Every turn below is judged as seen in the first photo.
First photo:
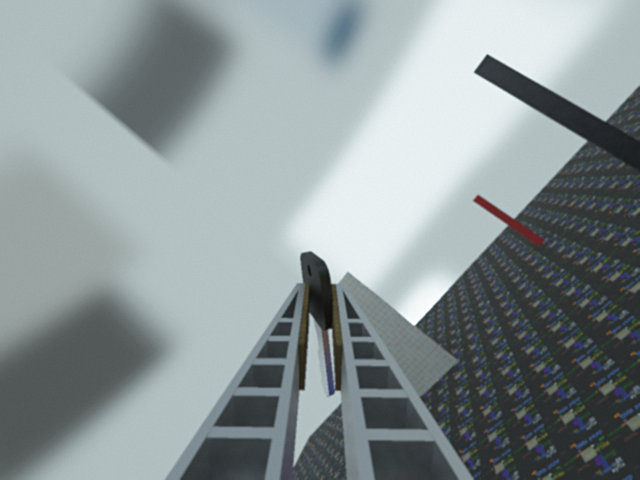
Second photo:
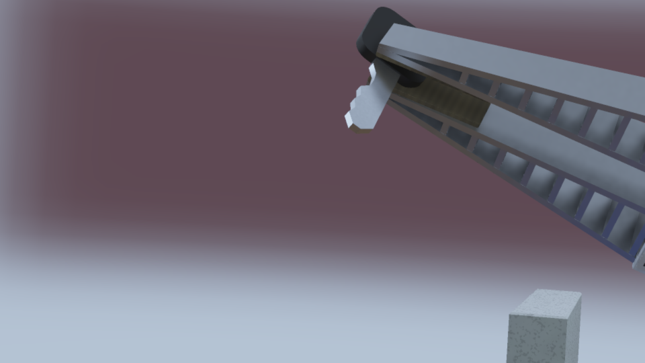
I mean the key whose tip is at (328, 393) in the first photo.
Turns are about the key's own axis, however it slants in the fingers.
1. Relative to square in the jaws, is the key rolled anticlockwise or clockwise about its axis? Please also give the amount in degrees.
19 degrees anticlockwise
